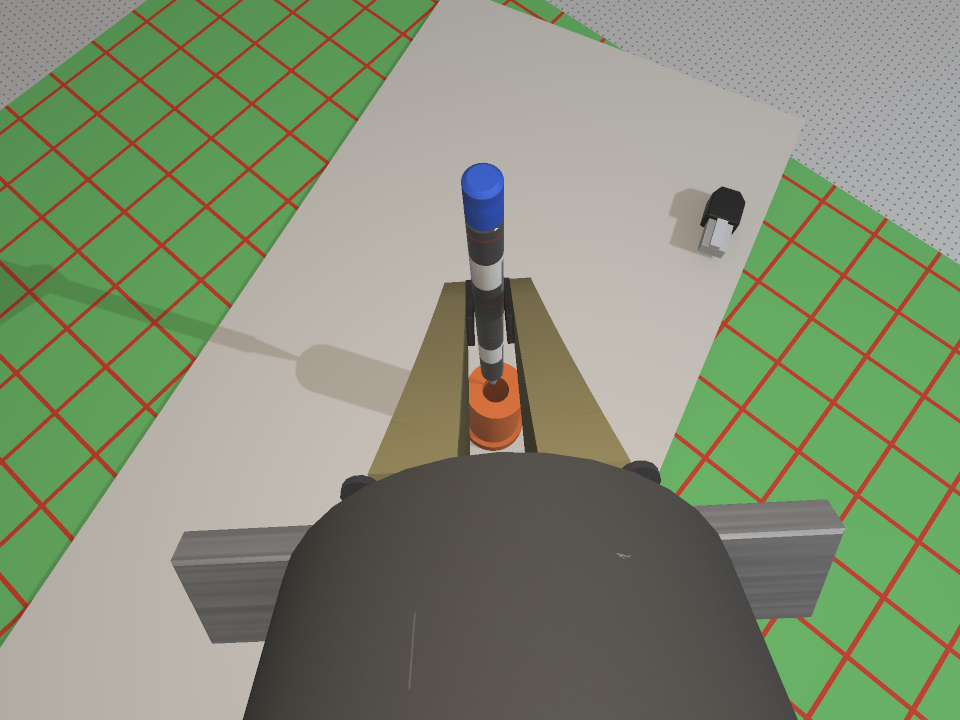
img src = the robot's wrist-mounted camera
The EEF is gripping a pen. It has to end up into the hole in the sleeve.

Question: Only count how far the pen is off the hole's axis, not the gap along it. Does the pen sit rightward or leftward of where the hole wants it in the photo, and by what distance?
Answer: Leftward, 1.1 mm

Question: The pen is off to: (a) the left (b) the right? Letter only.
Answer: a

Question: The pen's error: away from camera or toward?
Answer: Away from the camera.

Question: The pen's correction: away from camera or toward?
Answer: Toward the camera.

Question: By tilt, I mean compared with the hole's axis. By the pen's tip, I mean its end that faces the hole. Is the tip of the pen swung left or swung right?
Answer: It's swung right.
